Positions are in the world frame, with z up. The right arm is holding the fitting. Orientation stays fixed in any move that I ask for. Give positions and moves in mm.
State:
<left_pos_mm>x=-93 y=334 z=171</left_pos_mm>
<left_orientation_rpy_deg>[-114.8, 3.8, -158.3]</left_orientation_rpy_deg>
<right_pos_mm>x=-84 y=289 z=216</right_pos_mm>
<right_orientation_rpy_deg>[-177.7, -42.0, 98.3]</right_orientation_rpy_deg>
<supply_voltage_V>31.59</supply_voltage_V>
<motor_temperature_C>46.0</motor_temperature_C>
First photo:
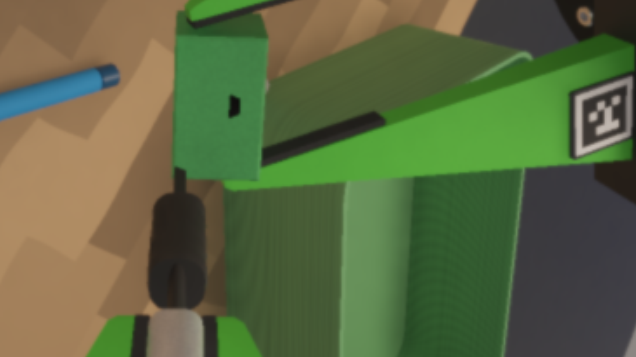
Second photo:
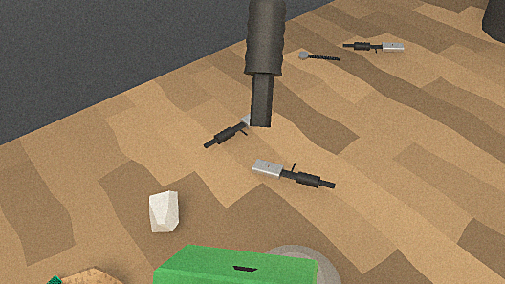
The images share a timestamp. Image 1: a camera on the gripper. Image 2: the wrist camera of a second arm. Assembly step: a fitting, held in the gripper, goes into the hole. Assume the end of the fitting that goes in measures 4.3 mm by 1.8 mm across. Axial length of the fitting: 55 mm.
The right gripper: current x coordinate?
-84
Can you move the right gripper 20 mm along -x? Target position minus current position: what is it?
x=-20 y=0 z=0
